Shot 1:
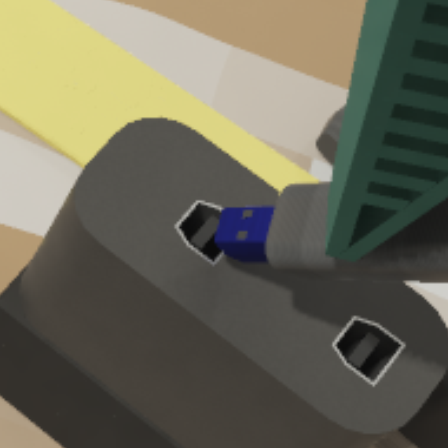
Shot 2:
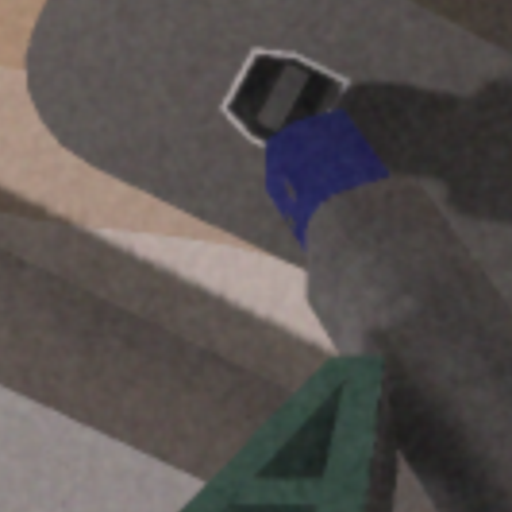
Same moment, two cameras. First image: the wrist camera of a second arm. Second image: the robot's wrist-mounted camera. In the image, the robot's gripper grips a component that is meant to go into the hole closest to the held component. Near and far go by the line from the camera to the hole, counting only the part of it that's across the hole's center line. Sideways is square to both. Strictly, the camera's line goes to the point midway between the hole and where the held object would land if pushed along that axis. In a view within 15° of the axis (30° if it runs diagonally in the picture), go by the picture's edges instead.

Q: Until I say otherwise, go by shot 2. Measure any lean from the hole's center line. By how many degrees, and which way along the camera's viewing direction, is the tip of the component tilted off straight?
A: 8.6° toward the camera
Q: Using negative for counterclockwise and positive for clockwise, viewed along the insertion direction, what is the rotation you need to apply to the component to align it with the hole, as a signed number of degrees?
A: +29.7°
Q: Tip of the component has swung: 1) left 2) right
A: 1
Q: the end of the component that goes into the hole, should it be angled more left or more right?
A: right
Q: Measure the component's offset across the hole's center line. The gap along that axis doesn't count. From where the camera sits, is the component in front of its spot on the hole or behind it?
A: behind
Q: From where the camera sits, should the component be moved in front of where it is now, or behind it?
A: in front
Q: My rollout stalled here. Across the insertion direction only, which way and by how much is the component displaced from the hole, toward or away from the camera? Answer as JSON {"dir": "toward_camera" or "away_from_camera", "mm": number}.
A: {"dir": "away_from_camera", "mm": 2}
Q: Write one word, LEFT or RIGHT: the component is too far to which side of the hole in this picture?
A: RIGHT
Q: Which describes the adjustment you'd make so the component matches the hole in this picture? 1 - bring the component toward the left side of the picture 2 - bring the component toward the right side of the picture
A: 1
